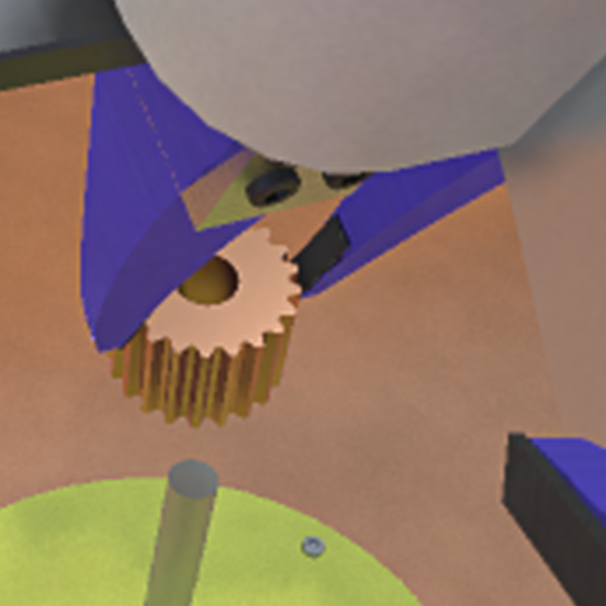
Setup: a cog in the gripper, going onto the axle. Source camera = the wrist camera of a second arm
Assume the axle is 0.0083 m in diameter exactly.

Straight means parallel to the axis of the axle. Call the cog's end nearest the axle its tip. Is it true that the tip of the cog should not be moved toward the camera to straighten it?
No
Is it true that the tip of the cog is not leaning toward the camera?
Yes
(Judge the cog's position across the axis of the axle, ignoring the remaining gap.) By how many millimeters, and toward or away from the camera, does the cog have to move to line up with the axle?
4 mm toward the camera.
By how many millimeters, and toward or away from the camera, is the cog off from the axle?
4 mm away from the camera.
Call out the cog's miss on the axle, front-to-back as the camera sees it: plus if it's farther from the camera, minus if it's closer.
+4 mm
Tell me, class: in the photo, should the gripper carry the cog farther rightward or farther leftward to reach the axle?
It should carry it farther rightward.
